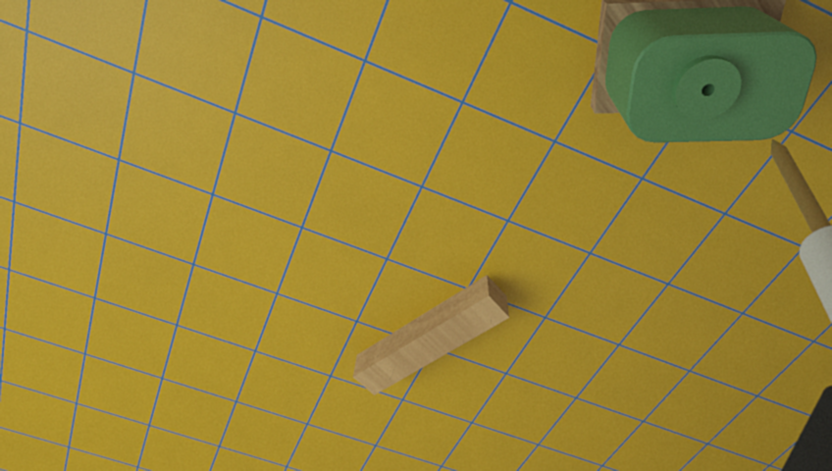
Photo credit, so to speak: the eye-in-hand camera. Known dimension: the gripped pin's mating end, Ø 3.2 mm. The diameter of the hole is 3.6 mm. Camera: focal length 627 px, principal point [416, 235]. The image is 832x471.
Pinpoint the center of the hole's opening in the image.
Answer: [708, 90]
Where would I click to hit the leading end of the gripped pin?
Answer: [772, 140]
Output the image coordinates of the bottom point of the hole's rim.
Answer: [706, 96]
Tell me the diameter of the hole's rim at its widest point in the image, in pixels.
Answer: 15
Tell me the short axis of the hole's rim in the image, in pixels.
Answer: 11
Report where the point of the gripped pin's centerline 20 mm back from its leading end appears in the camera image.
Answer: [801, 192]
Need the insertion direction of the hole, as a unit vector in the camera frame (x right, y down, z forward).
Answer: [0.05, -0.53, 0.84]
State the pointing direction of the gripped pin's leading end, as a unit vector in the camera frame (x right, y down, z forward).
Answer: [0.15, -0.63, 0.76]
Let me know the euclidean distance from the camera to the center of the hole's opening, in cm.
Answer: 19.6 cm
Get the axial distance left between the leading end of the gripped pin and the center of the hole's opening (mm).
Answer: 41.2
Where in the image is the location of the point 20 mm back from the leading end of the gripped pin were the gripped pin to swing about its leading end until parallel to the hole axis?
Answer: [817, 182]
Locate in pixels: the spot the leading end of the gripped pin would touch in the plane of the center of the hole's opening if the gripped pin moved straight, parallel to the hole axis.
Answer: [708, 79]
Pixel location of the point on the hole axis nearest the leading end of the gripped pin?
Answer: [772, 153]
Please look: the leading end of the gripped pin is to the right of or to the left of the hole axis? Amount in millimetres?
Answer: 0.8 mm left
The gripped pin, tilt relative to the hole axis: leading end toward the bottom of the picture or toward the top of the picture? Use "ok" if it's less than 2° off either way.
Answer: Up
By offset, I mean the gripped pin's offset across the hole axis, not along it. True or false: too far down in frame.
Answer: False
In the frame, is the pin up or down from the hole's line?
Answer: It's up from the line in the frame.
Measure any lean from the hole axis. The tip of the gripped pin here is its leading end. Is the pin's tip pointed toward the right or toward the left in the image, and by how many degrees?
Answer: Toward the right, 6°
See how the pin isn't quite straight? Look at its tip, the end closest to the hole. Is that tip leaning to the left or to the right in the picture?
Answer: Right
